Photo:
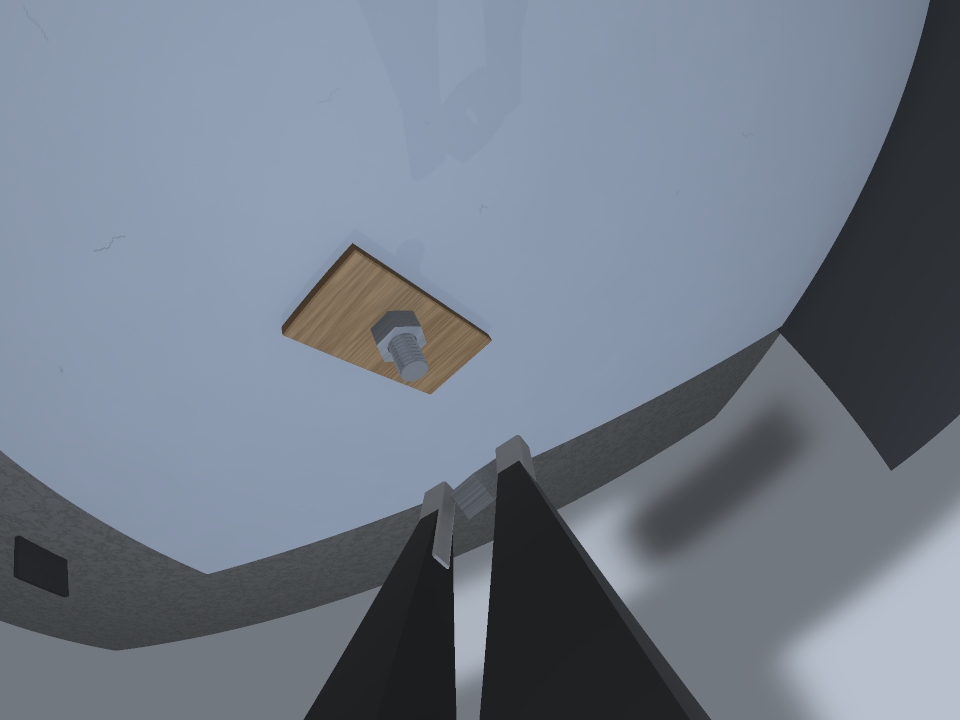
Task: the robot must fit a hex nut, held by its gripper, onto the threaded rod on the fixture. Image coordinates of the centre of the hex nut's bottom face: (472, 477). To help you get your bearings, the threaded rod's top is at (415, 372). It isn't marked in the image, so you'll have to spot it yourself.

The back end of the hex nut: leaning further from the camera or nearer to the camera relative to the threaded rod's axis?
further
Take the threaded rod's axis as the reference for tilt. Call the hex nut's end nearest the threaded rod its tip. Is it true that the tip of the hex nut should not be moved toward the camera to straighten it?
Yes
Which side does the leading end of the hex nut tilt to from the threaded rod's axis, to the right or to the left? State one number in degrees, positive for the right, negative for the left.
-11
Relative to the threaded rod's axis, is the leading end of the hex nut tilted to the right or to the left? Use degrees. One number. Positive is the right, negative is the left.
-11
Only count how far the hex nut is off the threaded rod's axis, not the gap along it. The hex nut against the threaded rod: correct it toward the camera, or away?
toward the camera
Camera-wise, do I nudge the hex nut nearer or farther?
nearer
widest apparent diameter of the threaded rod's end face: 30 px
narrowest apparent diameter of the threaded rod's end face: 18 px
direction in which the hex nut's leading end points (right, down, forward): [-0.62, -0.73, 0.30]
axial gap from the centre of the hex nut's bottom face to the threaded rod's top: 47.2 mm
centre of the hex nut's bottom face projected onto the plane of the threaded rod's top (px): (421, 374)
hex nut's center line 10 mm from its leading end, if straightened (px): (485, 503)
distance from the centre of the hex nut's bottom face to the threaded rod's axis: 4.1 mm
